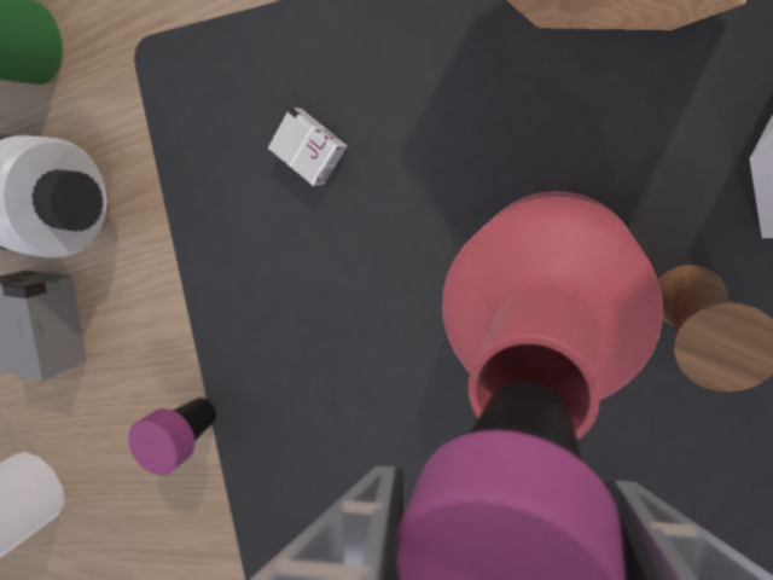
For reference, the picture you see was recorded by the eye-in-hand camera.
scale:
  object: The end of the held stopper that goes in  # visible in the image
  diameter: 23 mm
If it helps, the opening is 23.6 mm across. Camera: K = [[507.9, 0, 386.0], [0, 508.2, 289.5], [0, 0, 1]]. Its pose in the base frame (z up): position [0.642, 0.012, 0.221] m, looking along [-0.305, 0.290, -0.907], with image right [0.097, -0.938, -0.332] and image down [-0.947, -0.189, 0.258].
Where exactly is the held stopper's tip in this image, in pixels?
(527, 418)

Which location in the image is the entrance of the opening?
(531, 395)

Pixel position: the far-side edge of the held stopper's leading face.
(522, 453)

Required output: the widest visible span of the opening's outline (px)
116 px

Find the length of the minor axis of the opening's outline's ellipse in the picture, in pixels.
99 px

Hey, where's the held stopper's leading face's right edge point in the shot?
(572, 428)

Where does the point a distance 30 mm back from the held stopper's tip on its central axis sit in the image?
(510, 525)

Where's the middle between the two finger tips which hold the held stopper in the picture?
(499, 502)

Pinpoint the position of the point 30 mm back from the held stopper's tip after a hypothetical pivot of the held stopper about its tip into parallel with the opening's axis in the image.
(512, 511)

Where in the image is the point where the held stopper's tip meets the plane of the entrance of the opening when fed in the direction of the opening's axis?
(528, 413)

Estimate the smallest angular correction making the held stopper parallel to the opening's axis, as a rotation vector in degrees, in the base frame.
[0, 5, 0]

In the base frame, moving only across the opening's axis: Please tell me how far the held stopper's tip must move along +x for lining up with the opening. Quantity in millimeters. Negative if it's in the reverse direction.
4

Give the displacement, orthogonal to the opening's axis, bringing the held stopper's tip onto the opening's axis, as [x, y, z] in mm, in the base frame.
[4.3, 0.3, 0.0]

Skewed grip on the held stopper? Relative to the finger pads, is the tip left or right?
right

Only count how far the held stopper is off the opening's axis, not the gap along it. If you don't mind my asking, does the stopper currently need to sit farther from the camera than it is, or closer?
closer

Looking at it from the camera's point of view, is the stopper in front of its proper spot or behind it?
behind

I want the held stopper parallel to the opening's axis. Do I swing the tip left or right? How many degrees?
0.0 deg

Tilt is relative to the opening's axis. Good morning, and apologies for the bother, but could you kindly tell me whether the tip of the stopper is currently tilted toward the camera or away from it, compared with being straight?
Toward

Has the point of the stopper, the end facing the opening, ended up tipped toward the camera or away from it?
Toward the camera

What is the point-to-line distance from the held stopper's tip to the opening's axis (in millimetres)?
4 mm
